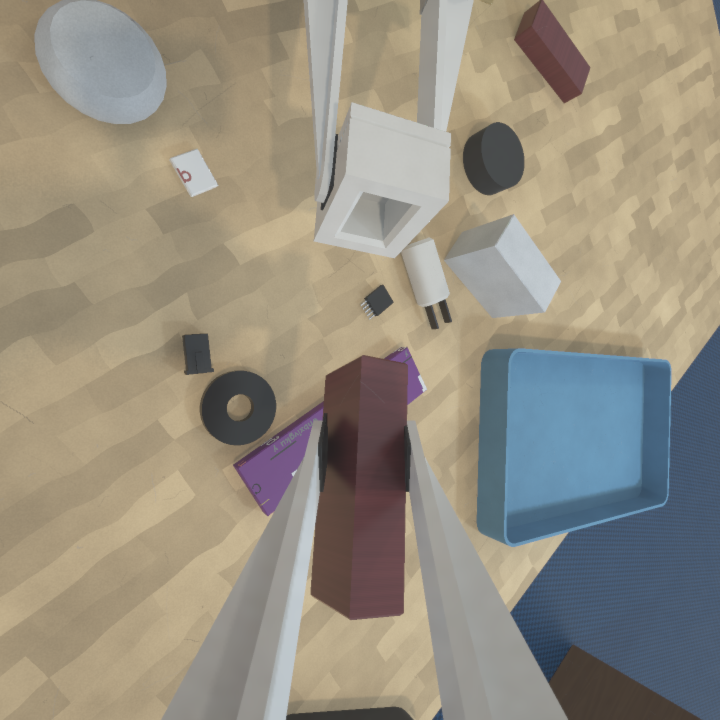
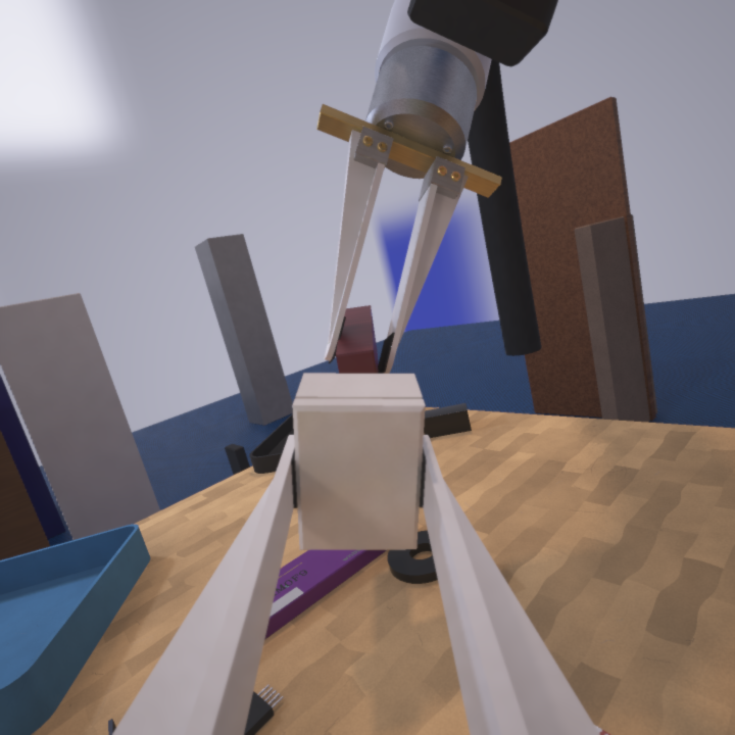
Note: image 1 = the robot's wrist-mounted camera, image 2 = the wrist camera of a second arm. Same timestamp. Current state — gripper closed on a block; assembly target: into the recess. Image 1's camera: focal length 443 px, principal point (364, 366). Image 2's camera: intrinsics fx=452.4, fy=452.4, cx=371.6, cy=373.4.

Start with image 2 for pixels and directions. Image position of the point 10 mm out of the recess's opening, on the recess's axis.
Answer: (359, 426)
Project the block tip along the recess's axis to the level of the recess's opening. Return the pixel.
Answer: (359, 439)
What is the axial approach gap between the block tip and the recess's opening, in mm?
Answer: 54.1
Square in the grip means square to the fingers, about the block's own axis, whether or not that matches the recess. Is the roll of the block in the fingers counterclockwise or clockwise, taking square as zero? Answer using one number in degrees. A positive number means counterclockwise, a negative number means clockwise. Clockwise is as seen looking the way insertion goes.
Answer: -27
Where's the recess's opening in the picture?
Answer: (358, 439)
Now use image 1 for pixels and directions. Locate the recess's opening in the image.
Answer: (374, 223)
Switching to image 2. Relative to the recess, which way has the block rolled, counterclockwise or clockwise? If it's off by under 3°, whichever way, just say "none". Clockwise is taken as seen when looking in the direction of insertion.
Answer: Clockwise
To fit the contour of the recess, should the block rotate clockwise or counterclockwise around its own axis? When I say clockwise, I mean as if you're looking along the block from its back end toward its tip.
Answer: Counterclockwise
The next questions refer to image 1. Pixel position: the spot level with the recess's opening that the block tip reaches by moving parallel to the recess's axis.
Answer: (374, 223)
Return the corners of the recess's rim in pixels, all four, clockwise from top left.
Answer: (363, 195), (413, 208), (382, 245), (339, 236)
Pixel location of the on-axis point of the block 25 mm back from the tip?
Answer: (361, 442)
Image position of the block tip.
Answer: (364, 368)
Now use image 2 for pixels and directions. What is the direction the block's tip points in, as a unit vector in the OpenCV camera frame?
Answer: [0.02, 0.41, -0.91]
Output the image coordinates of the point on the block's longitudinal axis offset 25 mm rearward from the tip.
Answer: (359, 360)
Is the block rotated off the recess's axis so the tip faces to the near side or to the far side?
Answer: Far side
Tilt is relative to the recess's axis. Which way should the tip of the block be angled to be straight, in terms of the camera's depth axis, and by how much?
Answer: Toward the camera, 5°
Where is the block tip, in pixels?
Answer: (359, 382)
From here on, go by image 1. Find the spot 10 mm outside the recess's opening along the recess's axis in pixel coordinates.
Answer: (372, 248)
